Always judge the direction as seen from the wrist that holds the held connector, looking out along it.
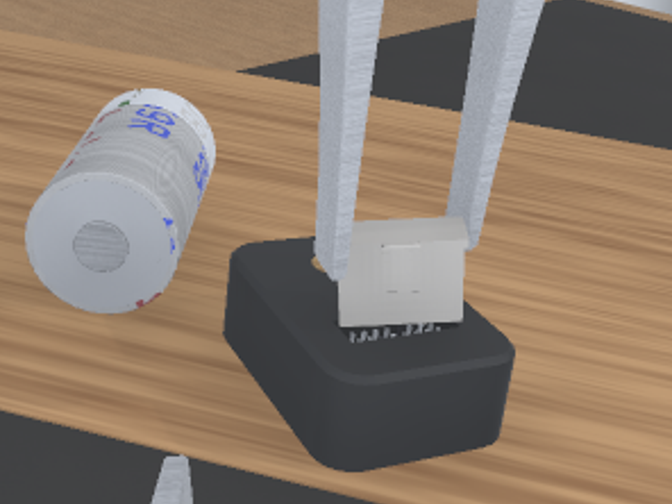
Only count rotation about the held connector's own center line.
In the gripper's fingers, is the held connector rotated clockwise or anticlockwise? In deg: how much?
23.2° clockwise
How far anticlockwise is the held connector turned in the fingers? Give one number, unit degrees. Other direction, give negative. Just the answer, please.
-23.2
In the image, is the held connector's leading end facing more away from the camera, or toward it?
Away
